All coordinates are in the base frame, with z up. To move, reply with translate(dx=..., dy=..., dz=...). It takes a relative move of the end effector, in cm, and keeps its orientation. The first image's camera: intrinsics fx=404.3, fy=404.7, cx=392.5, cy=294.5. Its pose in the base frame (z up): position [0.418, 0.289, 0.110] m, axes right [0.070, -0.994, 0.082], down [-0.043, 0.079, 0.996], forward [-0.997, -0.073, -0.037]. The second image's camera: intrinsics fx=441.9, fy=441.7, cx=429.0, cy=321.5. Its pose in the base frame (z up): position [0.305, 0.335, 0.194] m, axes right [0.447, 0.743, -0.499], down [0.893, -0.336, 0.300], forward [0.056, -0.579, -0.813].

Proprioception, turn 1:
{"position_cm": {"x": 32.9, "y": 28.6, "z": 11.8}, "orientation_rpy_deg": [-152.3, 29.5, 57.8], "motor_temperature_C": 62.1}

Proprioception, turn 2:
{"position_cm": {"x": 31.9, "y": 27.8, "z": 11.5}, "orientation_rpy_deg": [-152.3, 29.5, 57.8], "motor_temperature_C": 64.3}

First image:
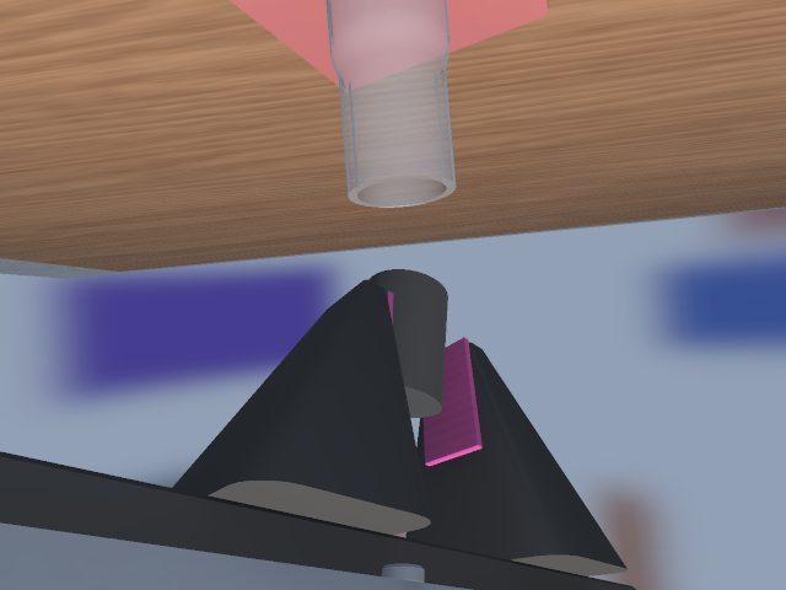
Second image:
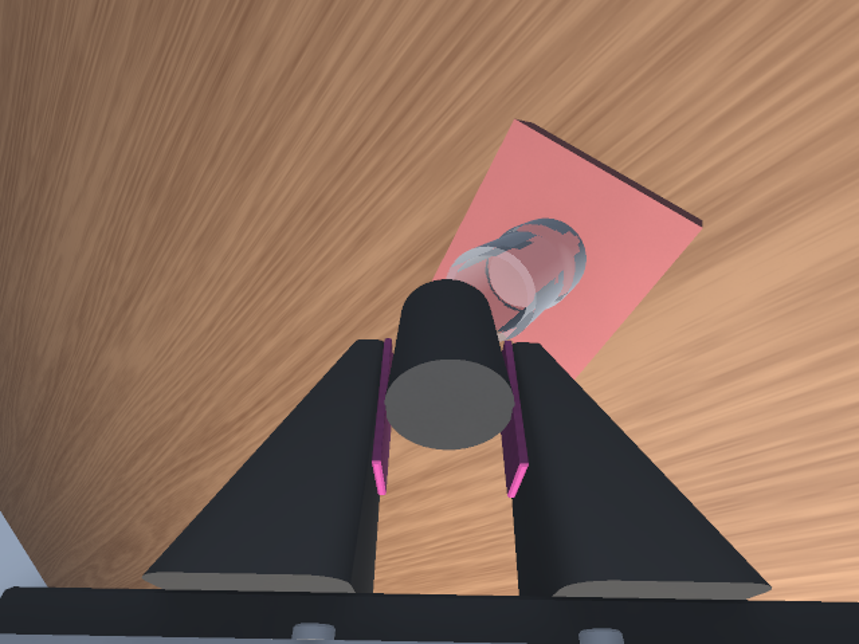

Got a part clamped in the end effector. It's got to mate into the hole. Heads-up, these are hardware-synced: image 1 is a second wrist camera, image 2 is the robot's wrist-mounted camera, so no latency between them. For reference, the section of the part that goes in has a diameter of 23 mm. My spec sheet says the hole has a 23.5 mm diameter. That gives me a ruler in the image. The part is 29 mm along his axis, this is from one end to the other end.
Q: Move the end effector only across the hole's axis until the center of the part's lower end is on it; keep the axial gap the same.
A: translate(dx=0.1, dy=-0.1, dz=0.0)
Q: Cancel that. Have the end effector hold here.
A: translate(dx=0.0, dy=0.0, dz=0.0)
